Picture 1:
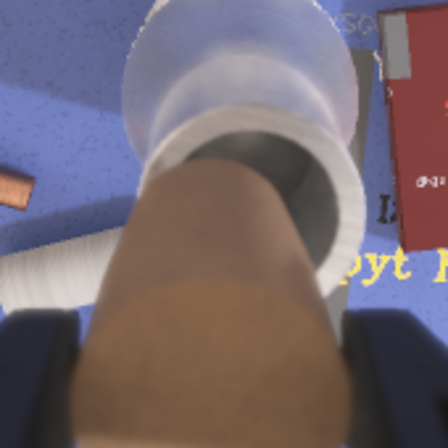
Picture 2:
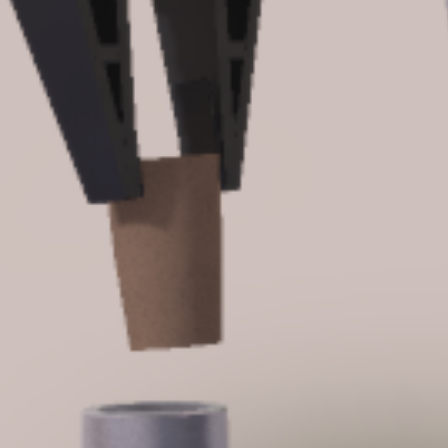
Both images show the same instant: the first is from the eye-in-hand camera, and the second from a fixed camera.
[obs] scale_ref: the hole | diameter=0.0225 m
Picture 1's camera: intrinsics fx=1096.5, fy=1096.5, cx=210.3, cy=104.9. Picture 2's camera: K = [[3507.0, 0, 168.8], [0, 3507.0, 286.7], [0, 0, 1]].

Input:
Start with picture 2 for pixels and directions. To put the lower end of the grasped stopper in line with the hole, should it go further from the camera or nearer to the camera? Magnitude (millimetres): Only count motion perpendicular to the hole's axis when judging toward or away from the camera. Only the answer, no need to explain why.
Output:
2.7 mm nearer
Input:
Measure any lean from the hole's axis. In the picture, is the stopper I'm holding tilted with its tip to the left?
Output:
No
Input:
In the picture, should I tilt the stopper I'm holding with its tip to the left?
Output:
Yes
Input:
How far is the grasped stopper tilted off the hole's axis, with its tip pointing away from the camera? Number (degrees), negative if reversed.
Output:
-2
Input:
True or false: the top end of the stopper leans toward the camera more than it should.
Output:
False
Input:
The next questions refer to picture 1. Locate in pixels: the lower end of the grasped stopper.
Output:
[209, 234]
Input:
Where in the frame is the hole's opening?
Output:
[250, 216]
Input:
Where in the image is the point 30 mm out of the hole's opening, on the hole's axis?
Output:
[259, 307]
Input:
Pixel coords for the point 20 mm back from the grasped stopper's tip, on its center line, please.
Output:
[210, 312]
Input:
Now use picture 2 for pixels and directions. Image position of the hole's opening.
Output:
[154, 408]
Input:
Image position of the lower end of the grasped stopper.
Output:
[176, 346]
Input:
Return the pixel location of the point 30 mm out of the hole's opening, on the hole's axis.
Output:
[150, 257]
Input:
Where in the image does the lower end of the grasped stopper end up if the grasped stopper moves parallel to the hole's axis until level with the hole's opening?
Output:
[177, 406]
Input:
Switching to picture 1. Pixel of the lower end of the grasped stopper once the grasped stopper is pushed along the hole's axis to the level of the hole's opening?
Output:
[210, 204]
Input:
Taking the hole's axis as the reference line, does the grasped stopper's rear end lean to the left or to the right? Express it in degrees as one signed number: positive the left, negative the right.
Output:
-1
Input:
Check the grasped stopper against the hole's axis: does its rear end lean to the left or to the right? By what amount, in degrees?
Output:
1° right
